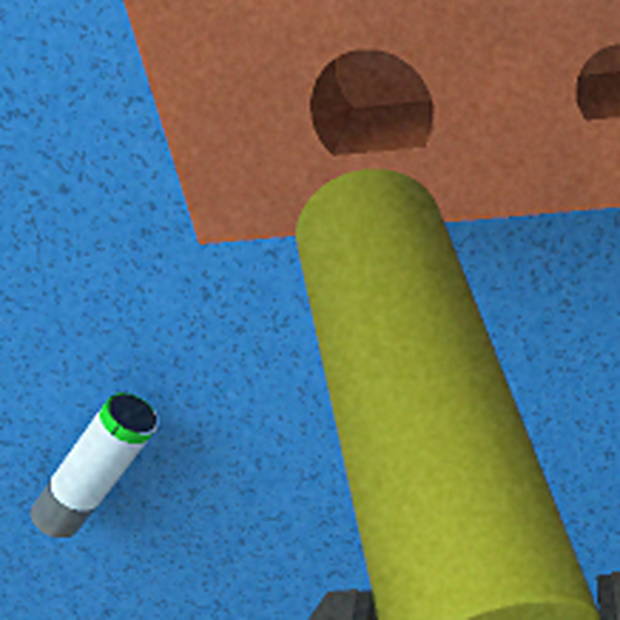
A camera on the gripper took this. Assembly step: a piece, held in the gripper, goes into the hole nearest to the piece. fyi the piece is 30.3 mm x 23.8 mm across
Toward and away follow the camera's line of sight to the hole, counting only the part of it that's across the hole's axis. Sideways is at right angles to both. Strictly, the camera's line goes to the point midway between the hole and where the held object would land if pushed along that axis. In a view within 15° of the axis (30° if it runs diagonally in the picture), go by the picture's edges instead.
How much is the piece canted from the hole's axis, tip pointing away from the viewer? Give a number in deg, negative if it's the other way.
-5
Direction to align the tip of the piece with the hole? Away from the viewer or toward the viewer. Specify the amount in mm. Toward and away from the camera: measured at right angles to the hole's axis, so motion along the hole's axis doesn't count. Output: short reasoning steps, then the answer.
Tip at (369, 231), hole at (372, 113)
Gap along the axis ≈ 81.4 mm
Pushed straight in, it lands at (405, 110)
Its miss has a component of 16.1 px toward the viewer
Scale that way ≈ 3.55 px/mm
Offset = 16.1 / 3.55 = 4.5 mm
=> Away, 4.5 mm
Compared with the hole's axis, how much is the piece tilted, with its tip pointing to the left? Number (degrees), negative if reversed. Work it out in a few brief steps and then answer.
Tip at (369, 231)
50 mm back along its center line: (420, 399)
If it were straight, that would be at (332, 357)
The difference has a component of 98.9 px to the right
At about 5.96 px/mm, that's 98.9 / 5.96 = 16.6 mm
Its tail end leans asin(16.6 / 50) = 19° that way, so its tip points to the left
=> +19
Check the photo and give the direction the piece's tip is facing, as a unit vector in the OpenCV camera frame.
[-0.27, -0.72, 0.64]
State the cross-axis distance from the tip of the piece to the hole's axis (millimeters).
9.3 mm
